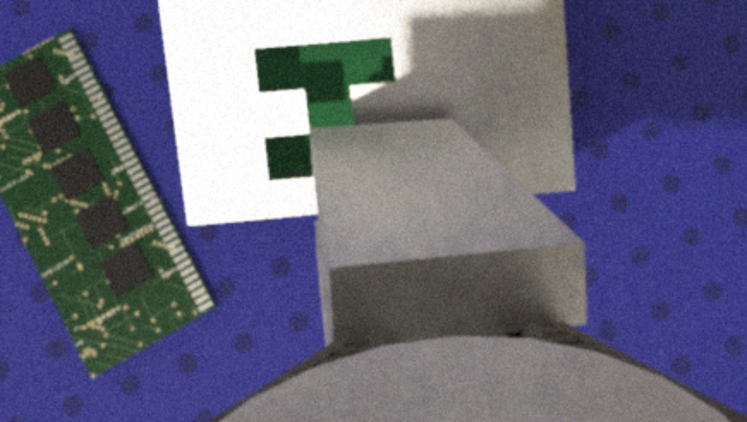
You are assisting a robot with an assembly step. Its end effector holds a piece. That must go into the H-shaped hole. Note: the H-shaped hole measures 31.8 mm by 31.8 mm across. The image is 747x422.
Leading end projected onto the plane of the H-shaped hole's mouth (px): [387, 180]
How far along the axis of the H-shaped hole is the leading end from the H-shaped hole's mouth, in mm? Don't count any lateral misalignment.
Hard to tell from nearly end-on: about 0 to 13 mm. A side view would help.
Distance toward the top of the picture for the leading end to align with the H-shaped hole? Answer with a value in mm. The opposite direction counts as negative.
17.2
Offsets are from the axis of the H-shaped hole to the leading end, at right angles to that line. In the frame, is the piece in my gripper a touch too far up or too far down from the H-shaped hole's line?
down
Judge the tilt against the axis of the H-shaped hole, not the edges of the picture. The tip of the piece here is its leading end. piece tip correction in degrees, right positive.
9
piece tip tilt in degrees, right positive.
-9
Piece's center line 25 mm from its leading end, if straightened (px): [378, 227]
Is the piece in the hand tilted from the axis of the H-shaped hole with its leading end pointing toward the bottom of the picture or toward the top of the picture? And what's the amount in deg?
Down, 3 deg
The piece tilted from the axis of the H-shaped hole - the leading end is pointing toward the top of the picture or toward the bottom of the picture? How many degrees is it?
Down, 3 deg
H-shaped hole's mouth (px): [329, 109]
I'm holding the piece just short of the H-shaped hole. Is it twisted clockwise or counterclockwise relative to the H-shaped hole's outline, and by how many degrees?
Clockwise, 3 degrees.
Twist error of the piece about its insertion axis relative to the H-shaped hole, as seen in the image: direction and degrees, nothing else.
clockwise 3°
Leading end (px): [384, 192]
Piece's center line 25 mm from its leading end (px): [396, 219]
